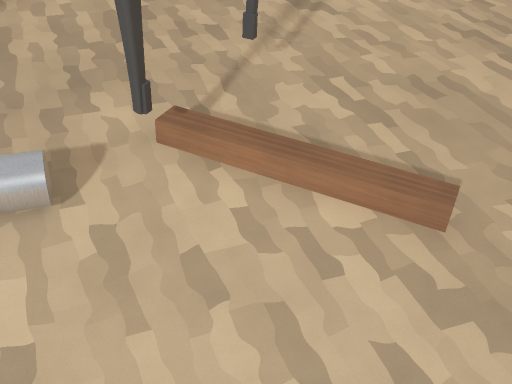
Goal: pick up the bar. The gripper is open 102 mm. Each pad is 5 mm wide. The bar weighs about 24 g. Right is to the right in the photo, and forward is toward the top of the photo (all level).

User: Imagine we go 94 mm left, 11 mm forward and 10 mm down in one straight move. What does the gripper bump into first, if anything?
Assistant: Nothing
